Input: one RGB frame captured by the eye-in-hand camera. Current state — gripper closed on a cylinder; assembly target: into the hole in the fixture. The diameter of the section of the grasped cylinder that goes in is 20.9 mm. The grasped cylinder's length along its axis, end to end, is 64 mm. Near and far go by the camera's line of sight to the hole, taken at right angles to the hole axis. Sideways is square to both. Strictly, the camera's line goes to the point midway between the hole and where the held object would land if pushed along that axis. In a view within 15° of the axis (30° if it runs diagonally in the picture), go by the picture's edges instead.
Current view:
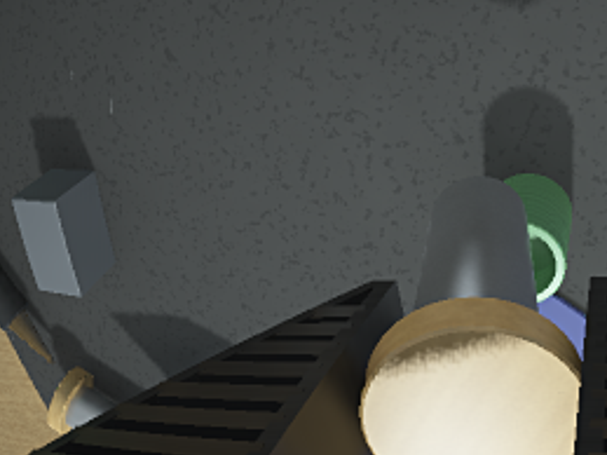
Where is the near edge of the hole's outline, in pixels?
(527, 231)
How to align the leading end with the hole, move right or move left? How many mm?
Right, 11.6 mm
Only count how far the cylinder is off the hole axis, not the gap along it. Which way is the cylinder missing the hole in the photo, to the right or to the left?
It's missing it to the left.
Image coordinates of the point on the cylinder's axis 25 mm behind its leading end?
(477, 279)
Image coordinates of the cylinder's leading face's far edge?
(467, 263)
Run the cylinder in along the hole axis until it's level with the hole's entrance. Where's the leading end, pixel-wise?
(495, 179)
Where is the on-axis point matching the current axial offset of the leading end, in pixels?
(504, 315)
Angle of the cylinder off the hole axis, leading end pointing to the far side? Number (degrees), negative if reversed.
4.9
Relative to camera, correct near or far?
Far
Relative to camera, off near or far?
Near
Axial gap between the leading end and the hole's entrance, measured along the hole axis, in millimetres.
23.1 mm
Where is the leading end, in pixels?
(478, 221)
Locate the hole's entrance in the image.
(516, 265)
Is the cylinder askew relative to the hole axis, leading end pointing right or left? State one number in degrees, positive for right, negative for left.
-8.5
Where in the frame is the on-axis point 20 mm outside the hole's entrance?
(505, 308)
